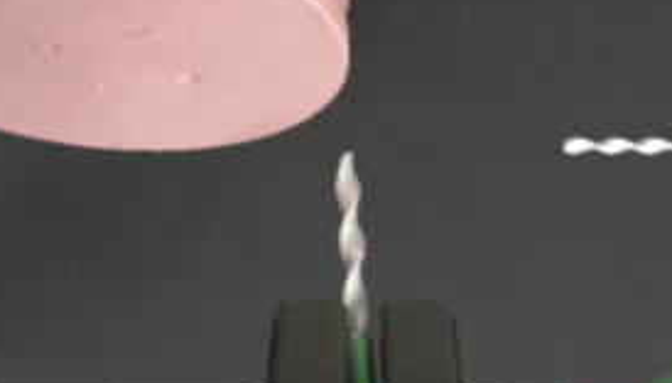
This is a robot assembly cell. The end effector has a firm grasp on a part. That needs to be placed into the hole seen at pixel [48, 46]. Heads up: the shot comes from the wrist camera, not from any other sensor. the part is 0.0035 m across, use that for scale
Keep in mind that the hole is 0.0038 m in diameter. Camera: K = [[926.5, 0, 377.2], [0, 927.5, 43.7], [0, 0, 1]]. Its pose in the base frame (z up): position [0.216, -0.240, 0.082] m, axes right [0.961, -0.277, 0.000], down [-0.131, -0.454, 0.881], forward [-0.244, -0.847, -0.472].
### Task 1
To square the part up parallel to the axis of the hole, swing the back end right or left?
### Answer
left
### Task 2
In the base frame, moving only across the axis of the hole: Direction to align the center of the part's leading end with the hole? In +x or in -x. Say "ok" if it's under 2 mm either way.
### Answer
-x
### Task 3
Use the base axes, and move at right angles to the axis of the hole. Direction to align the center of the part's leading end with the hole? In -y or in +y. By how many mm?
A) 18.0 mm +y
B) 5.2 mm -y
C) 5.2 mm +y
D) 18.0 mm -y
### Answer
A
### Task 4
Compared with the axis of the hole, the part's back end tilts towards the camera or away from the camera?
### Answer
towards
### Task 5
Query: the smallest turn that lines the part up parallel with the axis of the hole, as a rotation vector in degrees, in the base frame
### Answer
[11, -8, 0]
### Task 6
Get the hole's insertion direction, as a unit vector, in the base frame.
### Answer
[0.00, 0.00, -1.00]
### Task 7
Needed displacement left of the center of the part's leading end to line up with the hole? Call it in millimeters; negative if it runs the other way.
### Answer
44.7
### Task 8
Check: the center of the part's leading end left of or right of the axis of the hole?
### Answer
right
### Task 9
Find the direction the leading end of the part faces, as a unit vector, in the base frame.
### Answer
[-0.14, -0.19, -0.97]
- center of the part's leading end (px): [346, 159]
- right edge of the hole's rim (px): [61, 47]
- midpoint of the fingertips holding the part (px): [364, 334]
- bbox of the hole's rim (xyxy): [34, 40, 61, 52]
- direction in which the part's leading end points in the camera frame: [-0.08, -0.75, 0.65]
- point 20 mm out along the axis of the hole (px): [24, 173]
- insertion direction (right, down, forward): [0.00, -0.88, 0.47]
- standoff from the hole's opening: 15.6 mm
